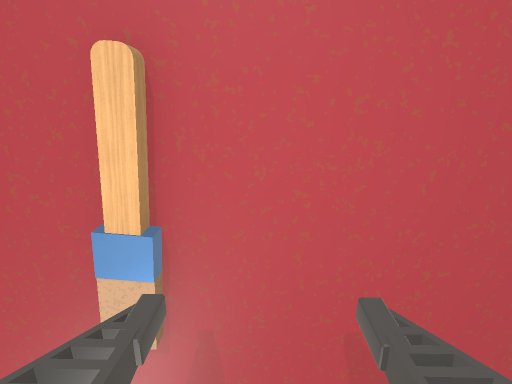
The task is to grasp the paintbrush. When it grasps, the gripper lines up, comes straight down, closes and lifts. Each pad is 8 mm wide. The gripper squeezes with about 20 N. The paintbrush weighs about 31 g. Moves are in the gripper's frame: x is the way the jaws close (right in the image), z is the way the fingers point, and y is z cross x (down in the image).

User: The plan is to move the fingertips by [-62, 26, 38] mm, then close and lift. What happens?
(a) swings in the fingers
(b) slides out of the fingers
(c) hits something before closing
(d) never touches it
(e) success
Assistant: e

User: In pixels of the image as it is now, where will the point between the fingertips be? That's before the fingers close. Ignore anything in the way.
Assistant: [150, 298]
